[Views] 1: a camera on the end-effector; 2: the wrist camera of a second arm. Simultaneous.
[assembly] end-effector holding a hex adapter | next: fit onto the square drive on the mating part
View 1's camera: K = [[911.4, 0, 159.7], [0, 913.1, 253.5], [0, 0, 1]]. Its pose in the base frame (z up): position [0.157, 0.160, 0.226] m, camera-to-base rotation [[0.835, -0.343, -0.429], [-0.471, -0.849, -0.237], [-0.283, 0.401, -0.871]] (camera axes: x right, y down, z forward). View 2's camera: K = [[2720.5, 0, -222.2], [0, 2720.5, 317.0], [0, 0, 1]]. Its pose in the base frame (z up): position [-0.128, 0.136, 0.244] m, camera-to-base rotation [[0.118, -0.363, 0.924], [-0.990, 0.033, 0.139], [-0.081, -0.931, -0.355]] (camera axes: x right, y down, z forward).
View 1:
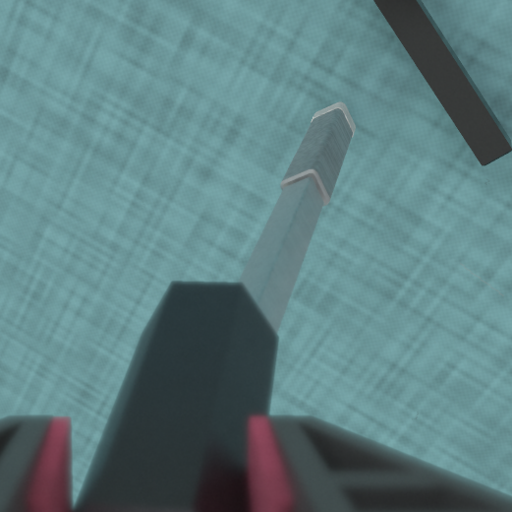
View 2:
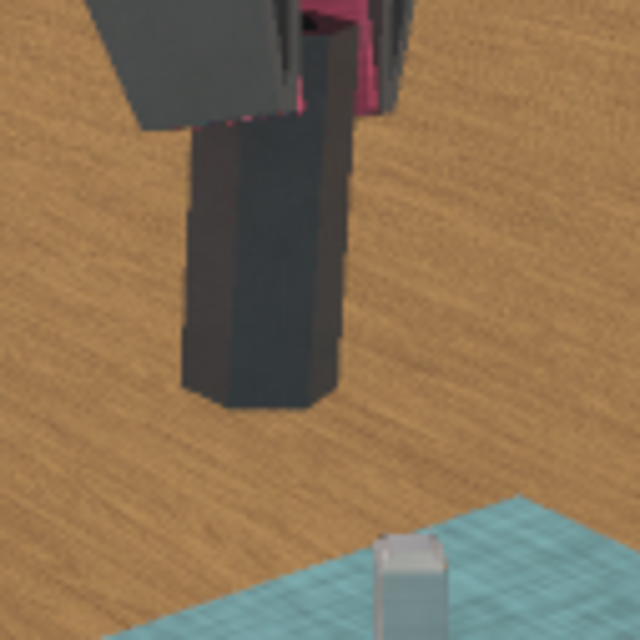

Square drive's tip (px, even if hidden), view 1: [219, 396]
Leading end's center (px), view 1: [209, 333]
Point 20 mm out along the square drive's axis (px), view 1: [177, 493]
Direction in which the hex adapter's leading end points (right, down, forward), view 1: [0.18, -0.43, 0.88]
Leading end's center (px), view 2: [258, 389]
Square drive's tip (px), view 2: [410, 542]
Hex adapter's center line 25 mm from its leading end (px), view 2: [272, 134]
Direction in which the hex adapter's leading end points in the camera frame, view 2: [0.00, 0.96, 0.29]
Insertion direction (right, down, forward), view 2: [0.08, 0.93, 0.36]
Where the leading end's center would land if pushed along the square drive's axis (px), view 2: [261, 505]
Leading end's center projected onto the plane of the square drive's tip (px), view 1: [233, 285]
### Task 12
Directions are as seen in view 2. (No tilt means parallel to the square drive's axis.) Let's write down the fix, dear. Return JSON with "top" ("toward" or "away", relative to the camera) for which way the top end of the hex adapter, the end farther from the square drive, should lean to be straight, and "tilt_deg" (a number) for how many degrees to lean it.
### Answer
{"top": "toward", "tilt_deg": 4.9}
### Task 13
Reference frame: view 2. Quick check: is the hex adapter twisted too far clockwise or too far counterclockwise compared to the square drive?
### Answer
counterclockwise
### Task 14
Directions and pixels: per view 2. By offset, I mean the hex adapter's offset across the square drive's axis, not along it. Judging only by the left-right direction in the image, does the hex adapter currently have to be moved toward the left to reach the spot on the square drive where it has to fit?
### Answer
No
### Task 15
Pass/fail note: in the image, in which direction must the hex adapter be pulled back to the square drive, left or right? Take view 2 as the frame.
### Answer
Right
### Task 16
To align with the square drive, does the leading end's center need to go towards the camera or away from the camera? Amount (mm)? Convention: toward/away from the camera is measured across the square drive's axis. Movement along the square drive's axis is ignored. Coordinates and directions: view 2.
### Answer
Towards, 8.2 mm
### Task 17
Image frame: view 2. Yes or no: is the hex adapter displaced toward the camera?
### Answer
No
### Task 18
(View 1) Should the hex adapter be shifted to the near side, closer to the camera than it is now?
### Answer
No
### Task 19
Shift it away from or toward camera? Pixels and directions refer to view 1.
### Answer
Away
